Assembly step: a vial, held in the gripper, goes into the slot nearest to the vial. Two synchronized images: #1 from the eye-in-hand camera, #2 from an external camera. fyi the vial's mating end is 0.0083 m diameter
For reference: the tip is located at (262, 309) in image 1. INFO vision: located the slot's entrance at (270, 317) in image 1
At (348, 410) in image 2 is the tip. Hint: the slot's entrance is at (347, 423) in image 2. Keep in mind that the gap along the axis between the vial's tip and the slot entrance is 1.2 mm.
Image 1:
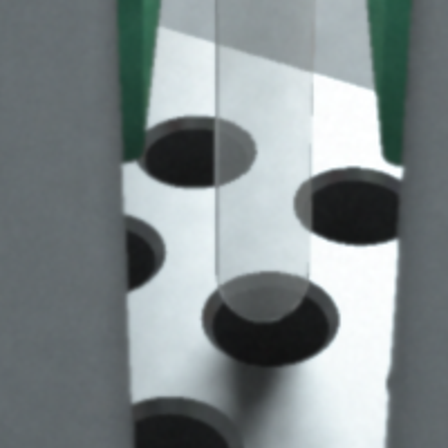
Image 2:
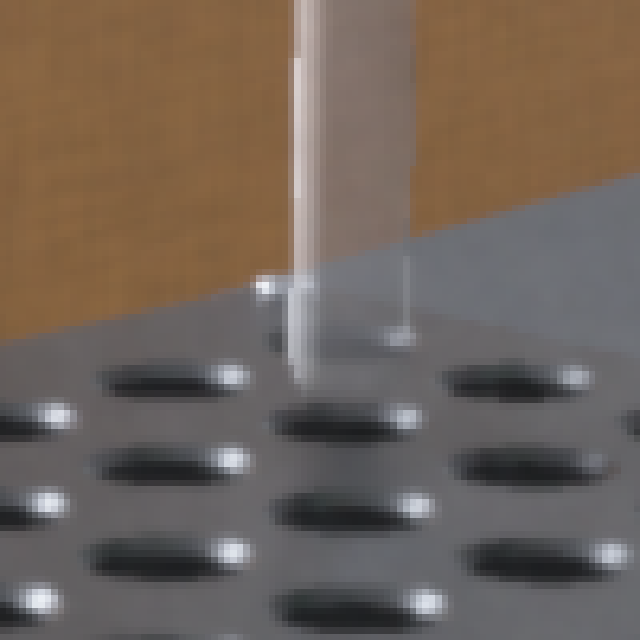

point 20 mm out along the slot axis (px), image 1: (273, 125)
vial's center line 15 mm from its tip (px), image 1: (263, 165)
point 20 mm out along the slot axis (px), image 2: (351, 150)
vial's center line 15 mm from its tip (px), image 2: (352, 206)
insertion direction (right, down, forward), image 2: [0.02, 0.95, 0.30]
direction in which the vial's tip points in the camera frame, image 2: [0.02, 0.95, 0.31]
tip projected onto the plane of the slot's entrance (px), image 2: (348, 425)
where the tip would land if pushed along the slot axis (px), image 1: (262, 319)

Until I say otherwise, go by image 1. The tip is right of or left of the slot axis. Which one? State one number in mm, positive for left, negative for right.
+1
